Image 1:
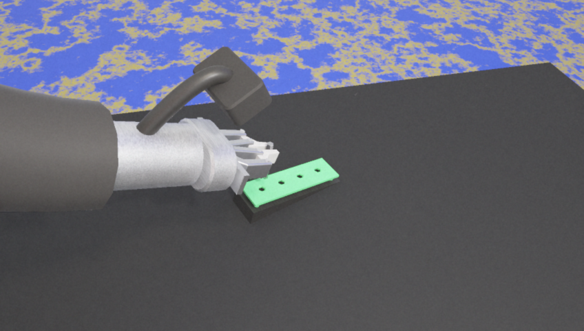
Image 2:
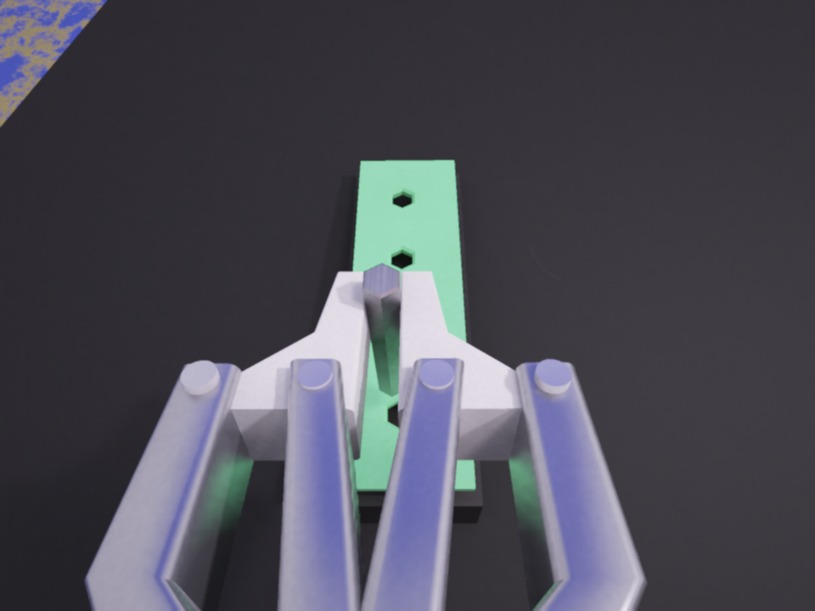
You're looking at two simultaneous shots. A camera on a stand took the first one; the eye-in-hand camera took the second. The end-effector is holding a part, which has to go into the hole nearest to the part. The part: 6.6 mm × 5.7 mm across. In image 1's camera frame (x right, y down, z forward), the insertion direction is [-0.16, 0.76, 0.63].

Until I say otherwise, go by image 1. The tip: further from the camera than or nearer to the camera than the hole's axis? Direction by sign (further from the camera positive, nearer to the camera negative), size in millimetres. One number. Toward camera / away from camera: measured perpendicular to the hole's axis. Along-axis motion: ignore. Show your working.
Image 1: tip at [264, 177], hole at [261, 188]
Image 2: tip at [392, 383], hole at [399, 413]
Let g be the gap along the axis, d the offset away from image 1's camera, and s the offset to the right in image 1
s ≈ 1.1 mm
In image 1 it looks 11.2 mm out along the axis: 0.73 g + 0.68 d = 11.2
In image 2 it looks -1.2 mm across the axis (right is positive): -0.73 d + 0.68 s = -1.2
Solving: g = 12.9 mm, d = 2.7 mm
Final answer: 2.7
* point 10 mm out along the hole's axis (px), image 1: [263, 181]
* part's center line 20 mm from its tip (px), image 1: [267, 161]
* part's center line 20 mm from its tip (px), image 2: [388, 344]
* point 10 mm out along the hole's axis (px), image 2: [398, 398]
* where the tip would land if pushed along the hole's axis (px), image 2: [394, 403]
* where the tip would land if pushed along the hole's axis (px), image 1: [263, 186]
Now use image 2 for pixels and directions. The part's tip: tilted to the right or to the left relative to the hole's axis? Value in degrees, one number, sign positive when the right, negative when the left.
0
